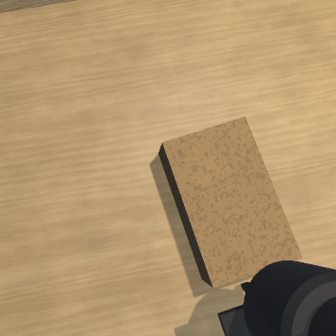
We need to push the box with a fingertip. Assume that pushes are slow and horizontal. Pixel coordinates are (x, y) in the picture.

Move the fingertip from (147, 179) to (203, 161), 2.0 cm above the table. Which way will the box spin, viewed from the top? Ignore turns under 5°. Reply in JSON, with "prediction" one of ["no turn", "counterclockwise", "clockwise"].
{"prediction": "clockwise"}
